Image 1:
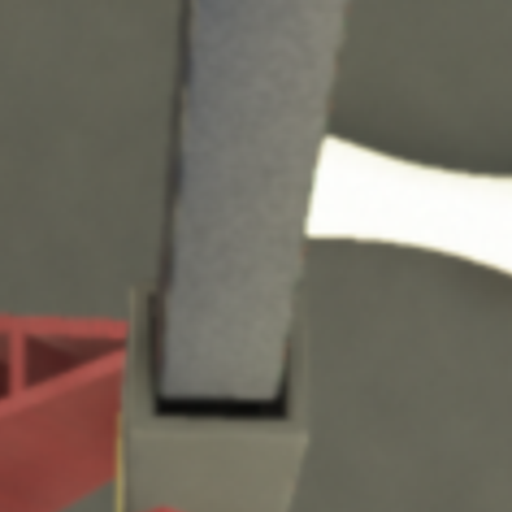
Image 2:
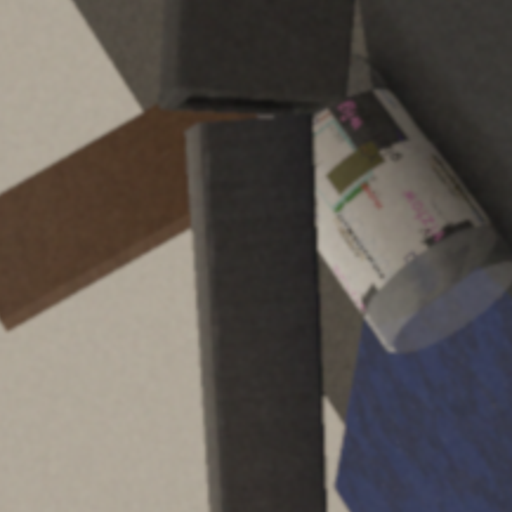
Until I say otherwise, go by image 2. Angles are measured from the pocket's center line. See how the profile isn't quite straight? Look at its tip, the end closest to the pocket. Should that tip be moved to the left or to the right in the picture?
Right
